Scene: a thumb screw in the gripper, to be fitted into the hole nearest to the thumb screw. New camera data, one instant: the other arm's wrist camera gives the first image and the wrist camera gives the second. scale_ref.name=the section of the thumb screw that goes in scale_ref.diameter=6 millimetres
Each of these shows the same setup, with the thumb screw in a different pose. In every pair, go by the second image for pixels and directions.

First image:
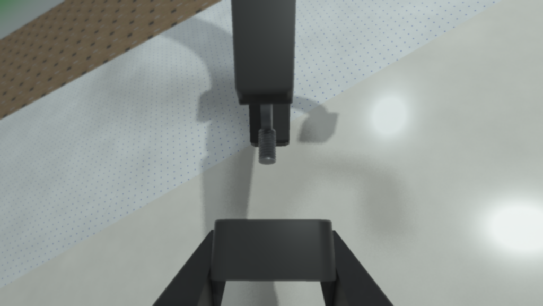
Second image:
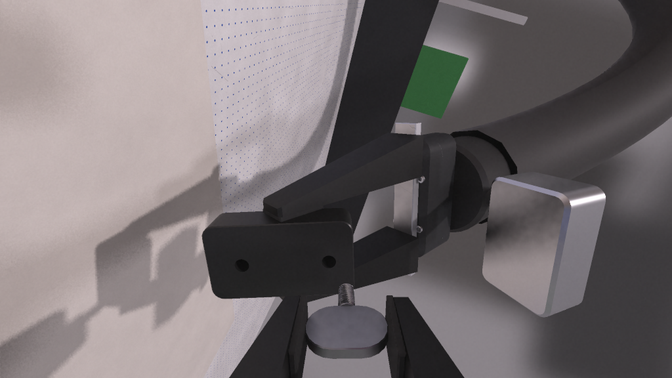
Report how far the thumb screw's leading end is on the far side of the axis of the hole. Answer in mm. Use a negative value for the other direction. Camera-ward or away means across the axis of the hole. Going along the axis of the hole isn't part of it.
0.9

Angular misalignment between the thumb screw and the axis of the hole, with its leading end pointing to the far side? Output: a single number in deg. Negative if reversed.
-1
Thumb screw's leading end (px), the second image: (346, 289)

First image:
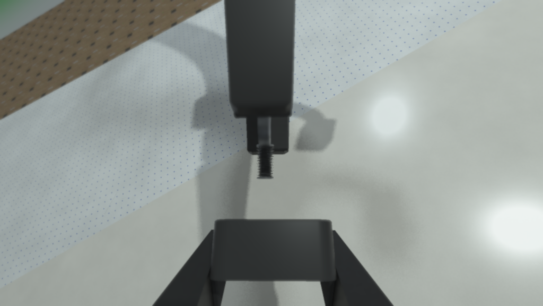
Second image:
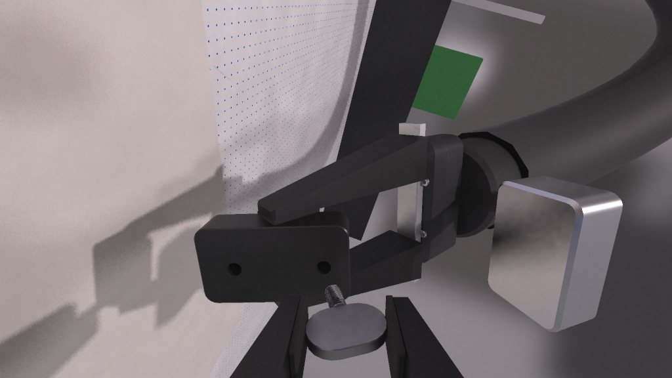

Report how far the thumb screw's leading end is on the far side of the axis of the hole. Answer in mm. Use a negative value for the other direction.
1.2

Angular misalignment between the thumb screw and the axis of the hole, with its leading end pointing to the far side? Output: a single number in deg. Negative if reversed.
2
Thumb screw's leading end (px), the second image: (332, 290)

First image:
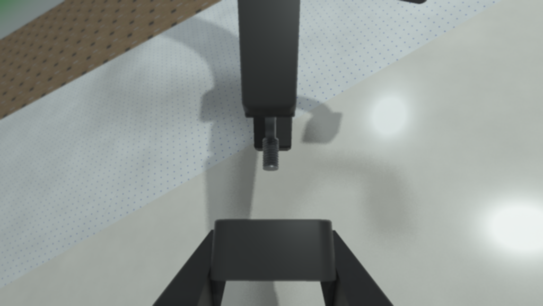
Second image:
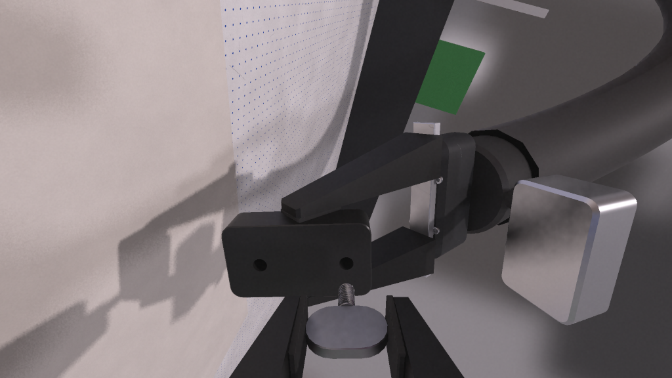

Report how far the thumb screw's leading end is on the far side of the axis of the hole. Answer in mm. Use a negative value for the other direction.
0.0

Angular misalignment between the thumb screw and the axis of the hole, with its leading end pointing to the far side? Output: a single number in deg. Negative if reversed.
0
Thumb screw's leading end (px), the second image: (346, 289)
